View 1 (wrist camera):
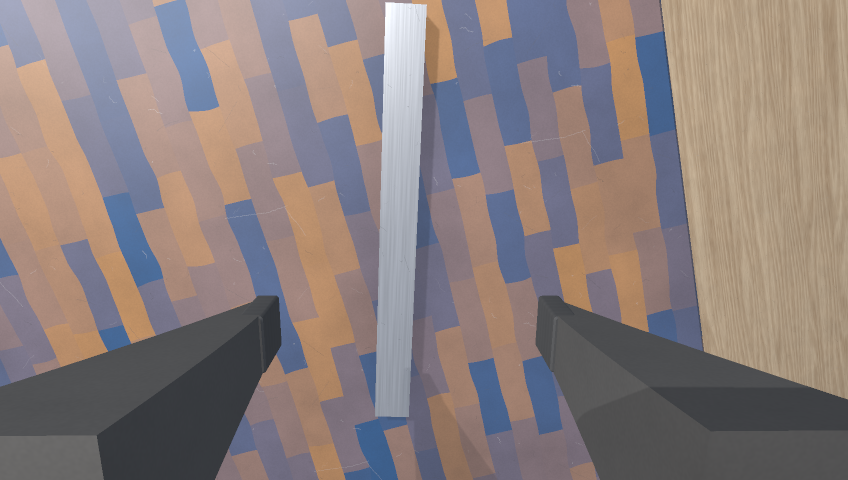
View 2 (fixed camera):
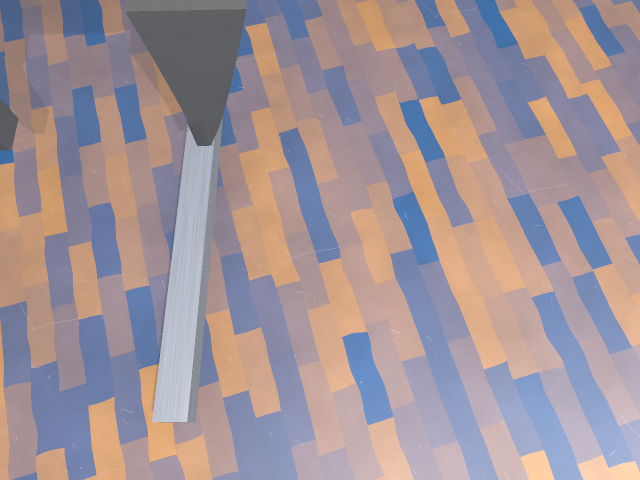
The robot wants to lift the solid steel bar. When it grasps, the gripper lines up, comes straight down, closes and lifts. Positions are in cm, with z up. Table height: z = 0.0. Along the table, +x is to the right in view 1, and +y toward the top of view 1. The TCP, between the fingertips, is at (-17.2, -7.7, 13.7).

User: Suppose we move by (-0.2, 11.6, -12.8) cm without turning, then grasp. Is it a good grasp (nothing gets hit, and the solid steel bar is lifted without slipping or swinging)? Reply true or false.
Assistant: false
